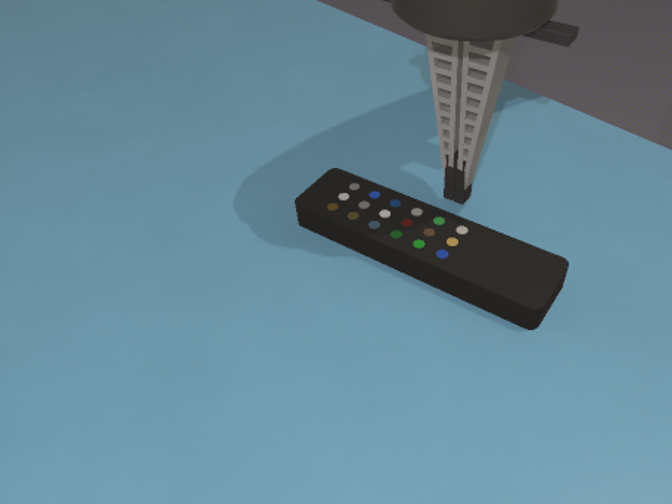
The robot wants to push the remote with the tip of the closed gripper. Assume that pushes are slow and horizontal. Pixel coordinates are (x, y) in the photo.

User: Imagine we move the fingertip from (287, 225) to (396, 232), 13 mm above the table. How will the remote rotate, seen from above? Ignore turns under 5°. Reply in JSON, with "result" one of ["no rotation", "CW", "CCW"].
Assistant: {"result": "CW"}
